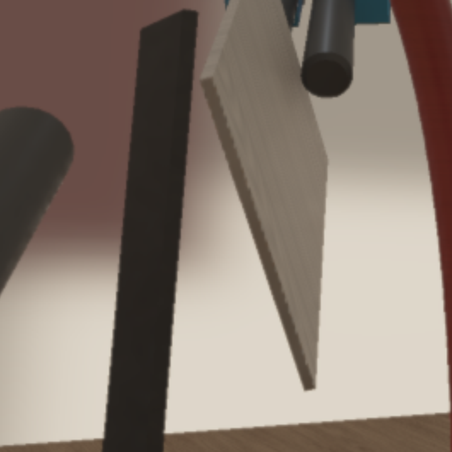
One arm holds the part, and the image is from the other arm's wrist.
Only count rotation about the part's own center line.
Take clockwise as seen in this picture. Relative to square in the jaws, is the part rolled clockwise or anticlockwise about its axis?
Anticlockwise
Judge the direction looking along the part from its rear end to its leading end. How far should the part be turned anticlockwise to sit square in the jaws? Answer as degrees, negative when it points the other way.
+12
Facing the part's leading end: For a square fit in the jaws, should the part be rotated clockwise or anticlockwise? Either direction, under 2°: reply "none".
Clockwise
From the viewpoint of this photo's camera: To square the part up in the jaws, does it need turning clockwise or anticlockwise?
Clockwise
